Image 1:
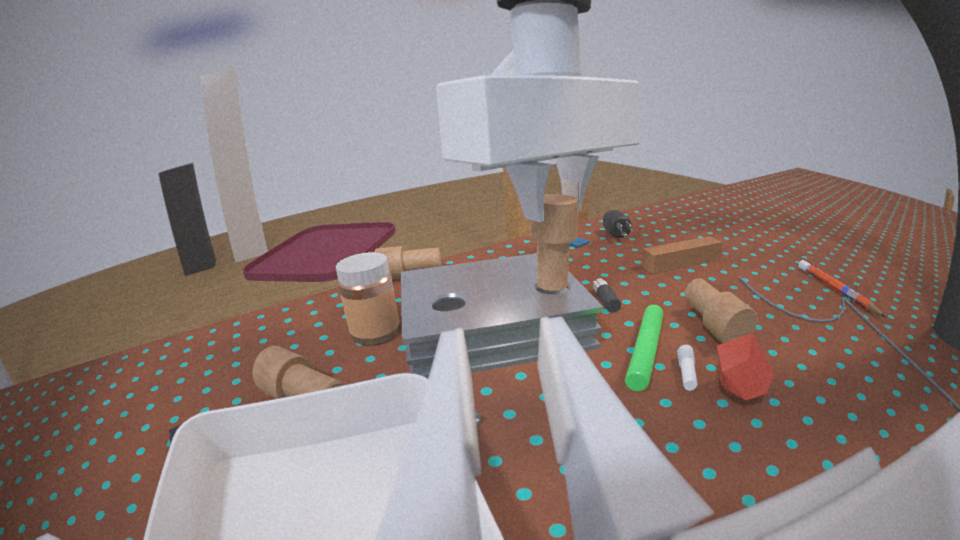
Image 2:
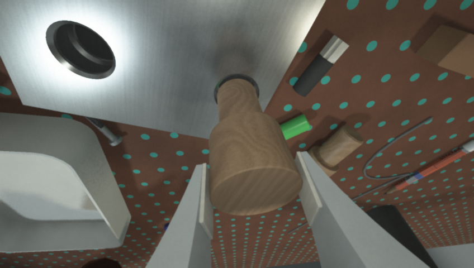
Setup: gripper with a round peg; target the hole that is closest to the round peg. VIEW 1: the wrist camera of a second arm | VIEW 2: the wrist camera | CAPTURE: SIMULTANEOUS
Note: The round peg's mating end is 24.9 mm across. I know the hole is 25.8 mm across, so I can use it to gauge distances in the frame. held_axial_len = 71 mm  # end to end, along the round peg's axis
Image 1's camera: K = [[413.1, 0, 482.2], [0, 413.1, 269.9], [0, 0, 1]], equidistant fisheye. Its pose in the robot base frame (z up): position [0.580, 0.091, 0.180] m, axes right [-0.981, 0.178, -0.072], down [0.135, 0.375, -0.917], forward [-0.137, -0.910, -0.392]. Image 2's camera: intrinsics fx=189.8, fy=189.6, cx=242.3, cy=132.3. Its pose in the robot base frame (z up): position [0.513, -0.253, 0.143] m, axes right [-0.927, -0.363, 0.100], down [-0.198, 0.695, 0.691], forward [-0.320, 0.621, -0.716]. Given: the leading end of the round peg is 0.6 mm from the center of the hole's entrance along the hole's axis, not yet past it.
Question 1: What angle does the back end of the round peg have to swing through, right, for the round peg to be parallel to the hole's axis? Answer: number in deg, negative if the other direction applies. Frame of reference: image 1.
-2
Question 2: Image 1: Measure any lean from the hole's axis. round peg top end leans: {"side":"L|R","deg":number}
{"side":"R","deg":2}
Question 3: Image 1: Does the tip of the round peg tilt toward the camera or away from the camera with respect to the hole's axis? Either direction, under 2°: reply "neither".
neither
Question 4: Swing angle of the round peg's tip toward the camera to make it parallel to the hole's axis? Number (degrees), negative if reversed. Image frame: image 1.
-1
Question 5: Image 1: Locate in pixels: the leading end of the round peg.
[552, 285]
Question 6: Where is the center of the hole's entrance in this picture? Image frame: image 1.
[552, 286]
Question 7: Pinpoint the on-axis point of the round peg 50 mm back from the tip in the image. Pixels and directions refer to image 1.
[553, 225]
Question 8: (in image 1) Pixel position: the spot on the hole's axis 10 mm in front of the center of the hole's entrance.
[552, 274]
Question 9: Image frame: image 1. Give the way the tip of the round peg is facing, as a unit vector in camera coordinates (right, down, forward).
[0.04, 0.93, 0.37]
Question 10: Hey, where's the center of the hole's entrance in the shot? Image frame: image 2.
[236, 94]
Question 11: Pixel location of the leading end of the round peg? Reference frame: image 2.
[236, 95]
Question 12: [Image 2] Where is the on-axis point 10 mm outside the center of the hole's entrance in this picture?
[238, 103]
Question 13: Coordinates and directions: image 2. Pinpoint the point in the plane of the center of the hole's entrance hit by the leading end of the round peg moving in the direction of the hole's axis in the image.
[236, 94]
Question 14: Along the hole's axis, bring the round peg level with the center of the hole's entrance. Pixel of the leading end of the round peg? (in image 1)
[552, 286]
